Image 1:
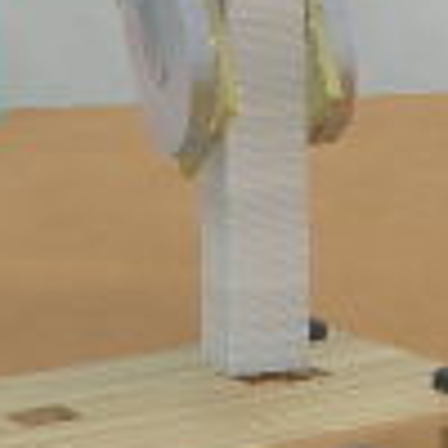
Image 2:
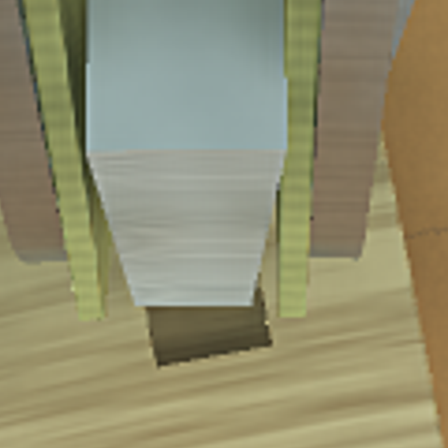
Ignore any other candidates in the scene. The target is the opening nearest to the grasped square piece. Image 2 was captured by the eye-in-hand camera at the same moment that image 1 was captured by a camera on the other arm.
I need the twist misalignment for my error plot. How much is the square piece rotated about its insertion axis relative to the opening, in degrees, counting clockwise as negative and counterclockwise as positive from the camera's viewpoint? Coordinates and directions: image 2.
-11°

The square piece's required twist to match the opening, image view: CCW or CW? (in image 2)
CCW

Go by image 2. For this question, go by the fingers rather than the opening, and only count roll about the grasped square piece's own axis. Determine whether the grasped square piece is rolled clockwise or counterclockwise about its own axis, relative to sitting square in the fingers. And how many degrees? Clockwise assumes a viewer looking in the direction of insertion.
0°

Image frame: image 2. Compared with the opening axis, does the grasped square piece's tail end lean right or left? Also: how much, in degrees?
right, 2°

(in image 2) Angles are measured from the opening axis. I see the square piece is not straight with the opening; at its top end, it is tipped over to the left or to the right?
It is tipped to the right.

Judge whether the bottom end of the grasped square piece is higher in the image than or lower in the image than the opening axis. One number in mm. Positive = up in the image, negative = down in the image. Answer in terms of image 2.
+4
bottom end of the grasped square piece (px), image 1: (255, 363)
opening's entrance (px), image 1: (275, 373)
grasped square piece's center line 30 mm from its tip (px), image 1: (252, 98)
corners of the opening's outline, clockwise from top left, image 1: (215, 372), (290, 359), (336, 374), (260, 388)
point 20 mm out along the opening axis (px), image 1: (266, 194)
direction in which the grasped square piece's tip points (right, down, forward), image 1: [0.01, 1.00, -0.05]
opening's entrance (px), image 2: (203, 300)
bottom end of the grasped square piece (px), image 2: (193, 249)
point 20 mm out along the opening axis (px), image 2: (192, 252)
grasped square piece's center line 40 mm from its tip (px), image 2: (188, 105)
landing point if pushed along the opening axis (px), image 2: (193, 250)
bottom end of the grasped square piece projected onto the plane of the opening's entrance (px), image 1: (255, 366)
